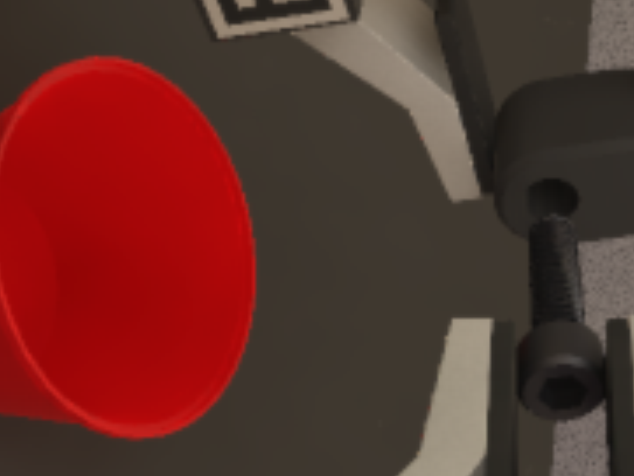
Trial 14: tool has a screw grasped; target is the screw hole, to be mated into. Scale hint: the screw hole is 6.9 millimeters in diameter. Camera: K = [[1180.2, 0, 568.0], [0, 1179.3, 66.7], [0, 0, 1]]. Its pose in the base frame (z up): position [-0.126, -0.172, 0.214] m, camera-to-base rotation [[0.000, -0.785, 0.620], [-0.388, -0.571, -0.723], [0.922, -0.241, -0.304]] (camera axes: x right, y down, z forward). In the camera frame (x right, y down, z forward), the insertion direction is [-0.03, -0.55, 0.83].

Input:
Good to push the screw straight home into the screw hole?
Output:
No. Tilt the screw's back end 2 degrees further from the camera, pivoting on its leading end. Then slide it straight in.
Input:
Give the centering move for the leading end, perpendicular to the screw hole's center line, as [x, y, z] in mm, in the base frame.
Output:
[0.0, 0.1, 0.0]
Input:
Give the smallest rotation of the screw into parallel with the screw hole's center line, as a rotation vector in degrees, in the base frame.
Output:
[0, -2, 2]
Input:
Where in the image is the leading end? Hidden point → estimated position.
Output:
[552, 233]
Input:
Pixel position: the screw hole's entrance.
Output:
[551, 200]
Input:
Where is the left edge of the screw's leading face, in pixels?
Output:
[528, 234]
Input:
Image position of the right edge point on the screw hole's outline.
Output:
[579, 199]
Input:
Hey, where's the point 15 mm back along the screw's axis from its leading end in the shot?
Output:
[558, 321]
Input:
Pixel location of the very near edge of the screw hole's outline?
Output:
[550, 178]
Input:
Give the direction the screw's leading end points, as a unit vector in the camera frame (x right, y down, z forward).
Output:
[-0.05, -0.52, 0.85]
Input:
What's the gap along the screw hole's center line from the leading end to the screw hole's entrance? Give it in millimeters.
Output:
6 mm
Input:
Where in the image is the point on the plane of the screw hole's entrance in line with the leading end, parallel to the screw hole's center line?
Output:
[551, 200]
